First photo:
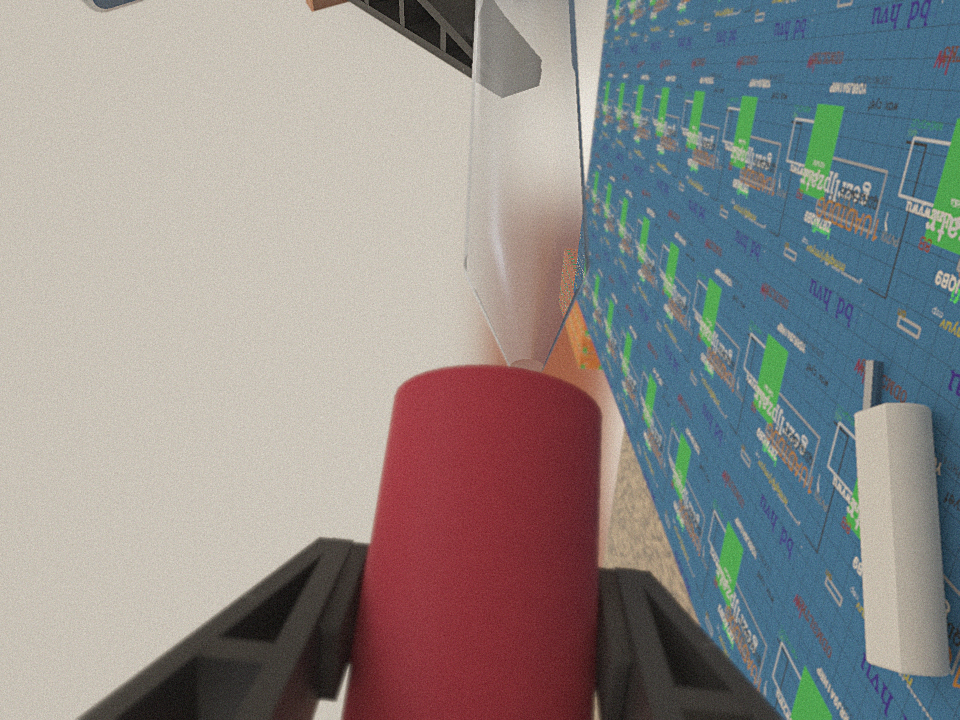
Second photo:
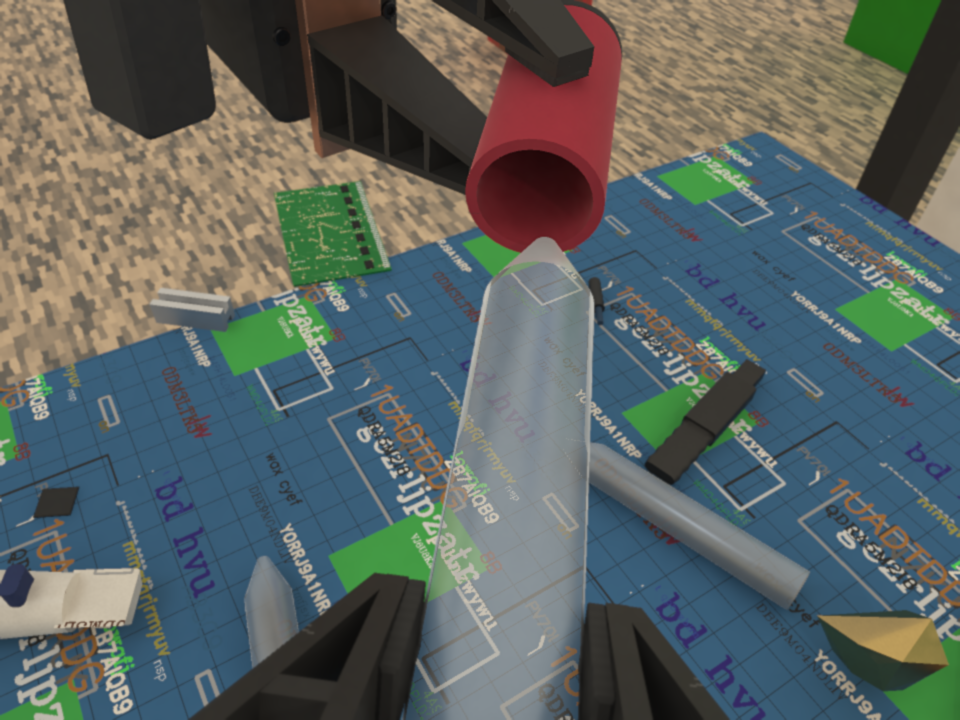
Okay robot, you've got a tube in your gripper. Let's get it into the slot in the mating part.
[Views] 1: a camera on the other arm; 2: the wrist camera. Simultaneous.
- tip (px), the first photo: (526, 367)
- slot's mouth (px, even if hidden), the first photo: (497, 413)
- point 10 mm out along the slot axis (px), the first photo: (503, 344)
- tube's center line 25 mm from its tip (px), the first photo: (526, 226)
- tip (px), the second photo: (544, 247)
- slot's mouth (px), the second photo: (534, 200)
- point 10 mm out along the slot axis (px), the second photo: (526, 234)
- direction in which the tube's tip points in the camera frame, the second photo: [0.13, -0.69, 0.71]
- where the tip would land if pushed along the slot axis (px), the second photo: (550, 218)
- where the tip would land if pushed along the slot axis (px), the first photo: (522, 426)
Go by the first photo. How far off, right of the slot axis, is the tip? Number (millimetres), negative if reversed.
3.4
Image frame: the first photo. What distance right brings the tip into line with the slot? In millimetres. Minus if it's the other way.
-3.4
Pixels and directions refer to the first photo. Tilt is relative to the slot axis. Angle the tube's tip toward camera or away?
away
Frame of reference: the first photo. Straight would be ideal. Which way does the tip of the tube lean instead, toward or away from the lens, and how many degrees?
Toward the lens, 3°
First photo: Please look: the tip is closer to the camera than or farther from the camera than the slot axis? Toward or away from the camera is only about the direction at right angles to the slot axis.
farther
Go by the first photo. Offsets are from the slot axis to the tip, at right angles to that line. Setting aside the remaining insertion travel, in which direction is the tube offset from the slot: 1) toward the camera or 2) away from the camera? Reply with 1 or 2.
2
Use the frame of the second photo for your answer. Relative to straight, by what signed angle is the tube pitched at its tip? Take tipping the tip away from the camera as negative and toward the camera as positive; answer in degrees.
-4°
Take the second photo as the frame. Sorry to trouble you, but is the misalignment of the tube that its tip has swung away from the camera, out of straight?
Yes
